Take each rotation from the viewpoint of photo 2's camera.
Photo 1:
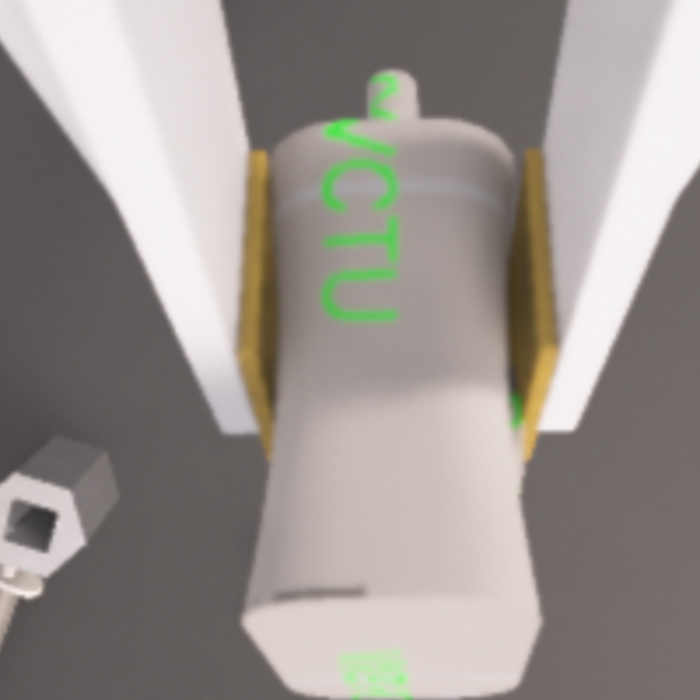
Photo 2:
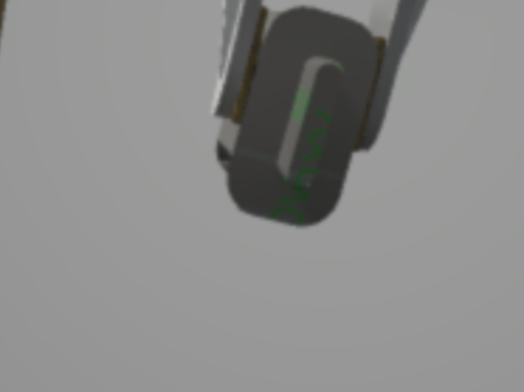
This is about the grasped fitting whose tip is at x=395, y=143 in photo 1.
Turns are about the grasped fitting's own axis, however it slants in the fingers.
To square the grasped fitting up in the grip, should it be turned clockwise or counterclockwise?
Counterclockwise
